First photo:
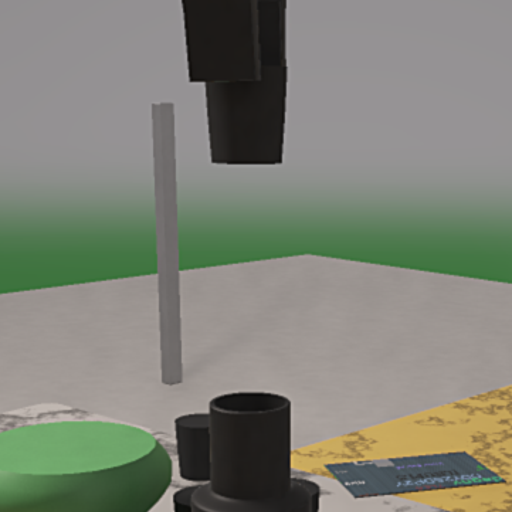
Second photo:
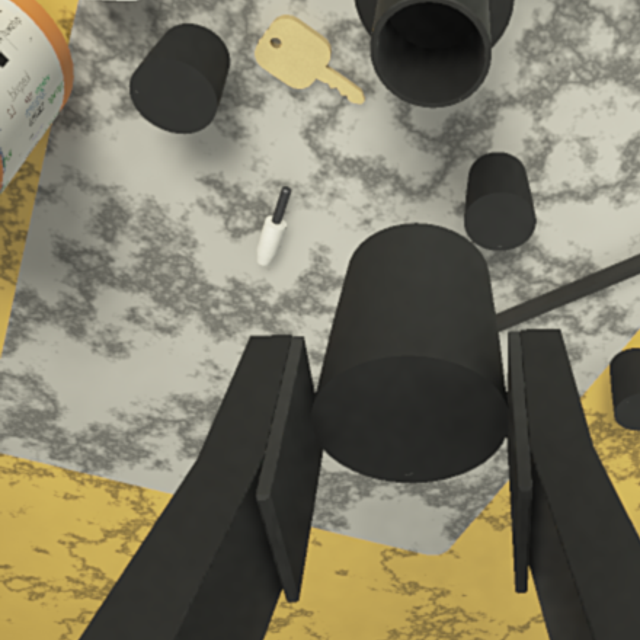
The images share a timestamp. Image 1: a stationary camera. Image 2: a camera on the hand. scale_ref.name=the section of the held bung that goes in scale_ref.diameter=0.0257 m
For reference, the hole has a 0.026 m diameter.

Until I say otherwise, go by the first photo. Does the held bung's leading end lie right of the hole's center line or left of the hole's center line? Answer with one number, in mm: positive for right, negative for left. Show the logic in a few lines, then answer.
Leading end at (246, 162), hole at (250, 402)
Gap along the axis ≈ 82.7 mm
Pushed straight in, it lands at (250, 402)
Its miss has a component of 0.0 px right
Scale that way ≈ 2.83 px/mm
Offset = 0.0 / 2.83 = 0.0 mm
Answer: 0.0

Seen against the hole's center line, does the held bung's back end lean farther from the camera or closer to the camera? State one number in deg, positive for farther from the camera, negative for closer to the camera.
0

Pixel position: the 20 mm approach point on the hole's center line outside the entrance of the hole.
(249, 346)

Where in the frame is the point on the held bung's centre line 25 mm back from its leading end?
(246, 84)

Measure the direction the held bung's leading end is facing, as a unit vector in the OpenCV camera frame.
[-0.01, 0.96, 0.28]

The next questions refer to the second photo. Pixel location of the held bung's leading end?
(418, 279)

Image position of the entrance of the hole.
(431, 54)

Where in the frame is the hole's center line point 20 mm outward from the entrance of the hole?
(428, 95)

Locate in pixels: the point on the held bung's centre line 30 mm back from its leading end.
(411, 421)

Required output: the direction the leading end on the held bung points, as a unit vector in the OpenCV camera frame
[-0.06, -0.66, 0.75]

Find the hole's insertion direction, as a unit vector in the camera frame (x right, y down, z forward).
[-0.06, -0.66, 0.75]

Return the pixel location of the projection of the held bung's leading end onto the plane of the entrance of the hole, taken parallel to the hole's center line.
(431, 54)
